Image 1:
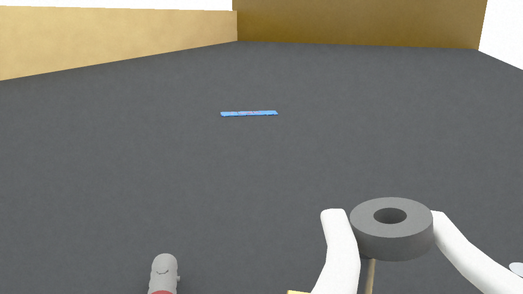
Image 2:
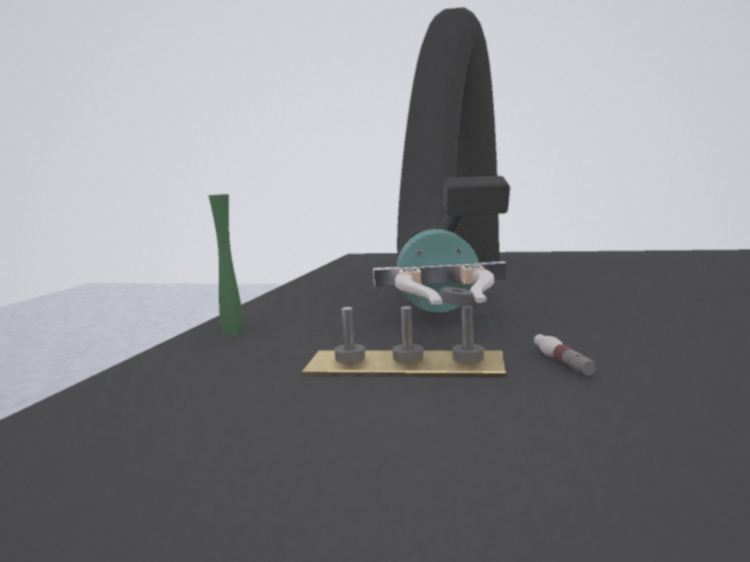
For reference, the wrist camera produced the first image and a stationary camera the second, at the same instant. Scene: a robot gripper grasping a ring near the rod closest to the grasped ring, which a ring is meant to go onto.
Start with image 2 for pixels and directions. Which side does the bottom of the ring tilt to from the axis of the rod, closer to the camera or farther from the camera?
Closer

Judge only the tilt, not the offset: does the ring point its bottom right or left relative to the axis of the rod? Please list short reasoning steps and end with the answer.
Bottom at [455, 301]
10 mm back along its center line: [458, 287]
If it were straight, that would be at [455, 287]
The difference has a component of 2.5 px right
At about 1.44 px/mm, that's 2.5 / 1.44 = 1.7 mm
Its tail end leans asin(1.7 / 10) = 10° that way, so its bottom points left
=> Left

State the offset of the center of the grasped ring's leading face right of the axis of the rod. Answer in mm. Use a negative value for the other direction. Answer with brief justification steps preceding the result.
Bottom at [455, 301], rod at [467, 306]
Gap along the axis ≈ 4.4 mm
Pushed straight on, it lands at [456, 307]
Its miss has a component of 11.0 px left
Scale that way ≈ 1.43 px/mm
Offset = 11.0 / 1.43 = 7.7 mm
=> -7.7

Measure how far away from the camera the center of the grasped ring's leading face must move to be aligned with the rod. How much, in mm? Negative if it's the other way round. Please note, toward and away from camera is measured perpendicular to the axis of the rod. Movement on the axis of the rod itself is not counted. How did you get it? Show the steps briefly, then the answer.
Image 2: bottom at [455, 301], rod at [467, 306]
Image 1: bottom at [391, 238], rod at [363, 251]
Let g be the gap along the axis, d the offset away from image 2's camera, and s the offset to the right in image 2
s ≈ -7.7 mm
In image 2 it looks 4.0 mm out along the axis: 0.97 g + 0.24 d = 4.0
In image 1 it looks 5.0 mm out along the axis: 0.84 g - 0.53 d - 0.07 s = 5.0
Solving: g = 4.5 mm, d = -1.4 mm
=> 1.4

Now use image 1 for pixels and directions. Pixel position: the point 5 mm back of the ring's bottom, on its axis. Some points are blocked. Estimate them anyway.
[390, 223]

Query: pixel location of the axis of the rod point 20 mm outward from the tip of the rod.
[370, 190]

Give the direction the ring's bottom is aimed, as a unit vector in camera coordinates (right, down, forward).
[0.17, 0.93, 0.32]

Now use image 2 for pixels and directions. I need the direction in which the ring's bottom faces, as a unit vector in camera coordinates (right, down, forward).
[-0.13, 0.97, 0.18]

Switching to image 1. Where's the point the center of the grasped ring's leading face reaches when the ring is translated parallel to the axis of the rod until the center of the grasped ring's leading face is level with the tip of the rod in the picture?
[389, 251]
